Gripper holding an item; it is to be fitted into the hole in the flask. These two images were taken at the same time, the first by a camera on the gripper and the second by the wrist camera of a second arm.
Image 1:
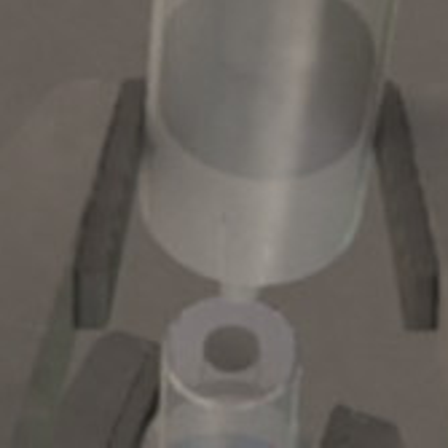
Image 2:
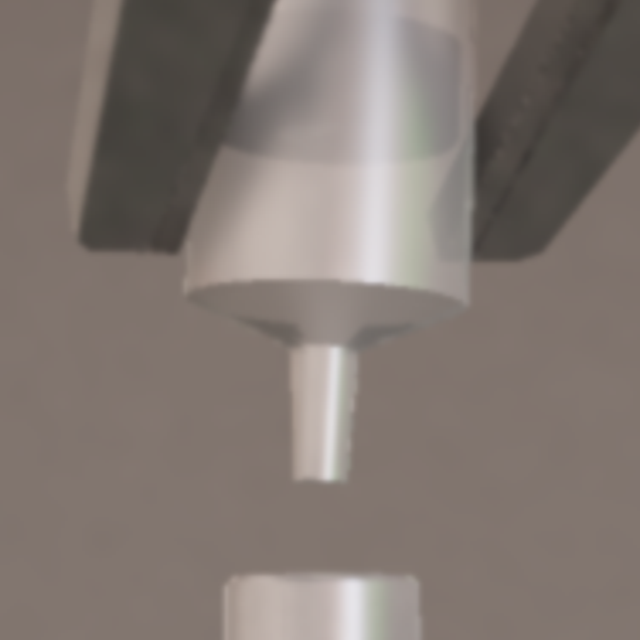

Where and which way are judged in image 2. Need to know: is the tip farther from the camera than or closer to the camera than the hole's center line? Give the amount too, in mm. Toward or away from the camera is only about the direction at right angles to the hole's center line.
farther, 1.6 mm

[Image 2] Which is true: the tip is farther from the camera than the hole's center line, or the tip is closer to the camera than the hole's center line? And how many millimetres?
farther, 1.6 mm

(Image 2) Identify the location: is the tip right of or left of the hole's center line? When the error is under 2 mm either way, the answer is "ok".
ok

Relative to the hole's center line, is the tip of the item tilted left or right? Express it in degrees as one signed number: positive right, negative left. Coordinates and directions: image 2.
-2
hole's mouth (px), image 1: (231, 348)
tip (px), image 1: (239, 287)
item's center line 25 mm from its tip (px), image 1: (266, 73)
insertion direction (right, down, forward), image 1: [-0.08, 0.80, 0.59]
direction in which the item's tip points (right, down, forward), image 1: [-0.12, 0.80, 0.59]
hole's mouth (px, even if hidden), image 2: (322, 577)
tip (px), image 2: (319, 481)
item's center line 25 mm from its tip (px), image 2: (335, 89)
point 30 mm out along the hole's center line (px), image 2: (320, 98)
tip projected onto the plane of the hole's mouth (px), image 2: (320, 578)
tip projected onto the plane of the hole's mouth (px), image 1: (237, 333)

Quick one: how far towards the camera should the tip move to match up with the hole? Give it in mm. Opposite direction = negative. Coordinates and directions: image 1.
1.6

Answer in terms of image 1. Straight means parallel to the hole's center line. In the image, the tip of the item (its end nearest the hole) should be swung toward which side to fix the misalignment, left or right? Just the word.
right
